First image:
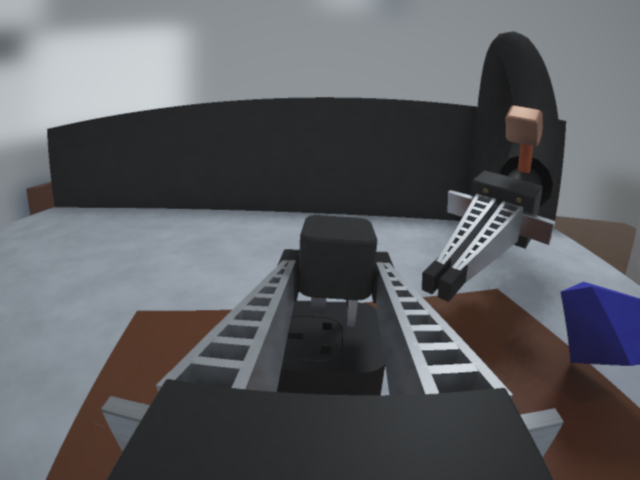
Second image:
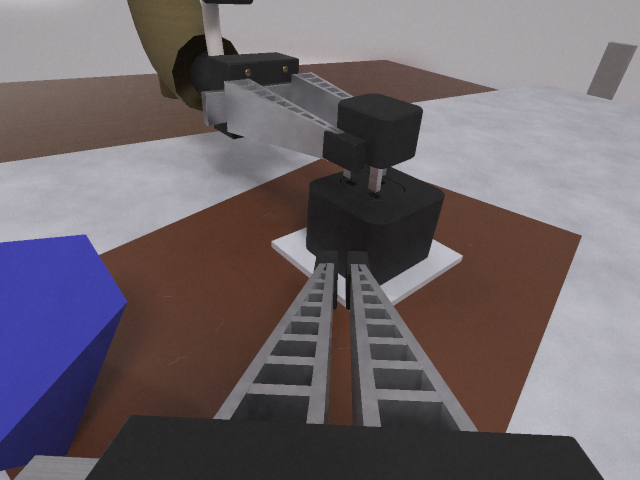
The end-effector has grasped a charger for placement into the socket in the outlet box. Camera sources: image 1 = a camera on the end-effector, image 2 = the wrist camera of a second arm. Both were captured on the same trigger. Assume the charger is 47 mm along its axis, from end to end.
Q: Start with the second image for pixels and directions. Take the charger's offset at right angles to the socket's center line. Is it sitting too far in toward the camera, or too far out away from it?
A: Too far in toward the camera
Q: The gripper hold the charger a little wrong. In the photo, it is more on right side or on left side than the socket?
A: Left side
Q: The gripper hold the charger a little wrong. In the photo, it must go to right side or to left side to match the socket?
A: Right side
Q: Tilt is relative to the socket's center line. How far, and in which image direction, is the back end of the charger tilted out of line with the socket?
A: 2° to the left
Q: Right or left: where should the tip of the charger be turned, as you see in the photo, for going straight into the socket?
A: left
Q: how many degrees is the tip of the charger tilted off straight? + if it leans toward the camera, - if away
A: -2°
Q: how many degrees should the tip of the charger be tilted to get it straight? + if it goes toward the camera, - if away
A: +2°
